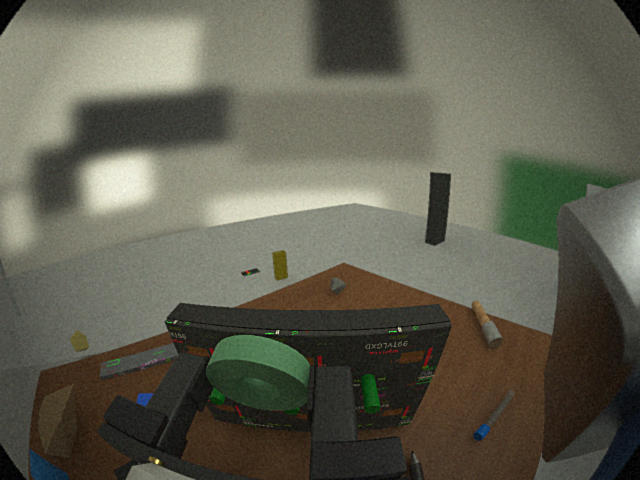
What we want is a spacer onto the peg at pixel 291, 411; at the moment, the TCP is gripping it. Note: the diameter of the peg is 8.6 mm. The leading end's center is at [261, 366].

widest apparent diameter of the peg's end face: 16 px
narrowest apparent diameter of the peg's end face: 7 px
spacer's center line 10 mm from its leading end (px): [257, 386]
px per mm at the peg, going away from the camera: 0.9
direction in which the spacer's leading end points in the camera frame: [0.03, -0.43, 0.90]
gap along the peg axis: 0.28 cm
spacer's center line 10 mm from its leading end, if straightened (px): [256, 384]
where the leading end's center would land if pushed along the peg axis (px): [263, 361]
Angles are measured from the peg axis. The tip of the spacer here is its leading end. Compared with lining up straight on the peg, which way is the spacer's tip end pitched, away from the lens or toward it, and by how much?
Toward the lens, 8°
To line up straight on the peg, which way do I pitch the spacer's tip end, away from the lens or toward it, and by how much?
Away from the lens, 8°
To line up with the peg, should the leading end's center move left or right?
right
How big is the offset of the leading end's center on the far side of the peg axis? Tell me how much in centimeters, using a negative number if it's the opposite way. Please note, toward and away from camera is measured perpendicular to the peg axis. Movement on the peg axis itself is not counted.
-3.84
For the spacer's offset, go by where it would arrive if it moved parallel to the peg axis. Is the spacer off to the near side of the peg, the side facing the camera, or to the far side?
near
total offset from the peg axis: 4.21 cm
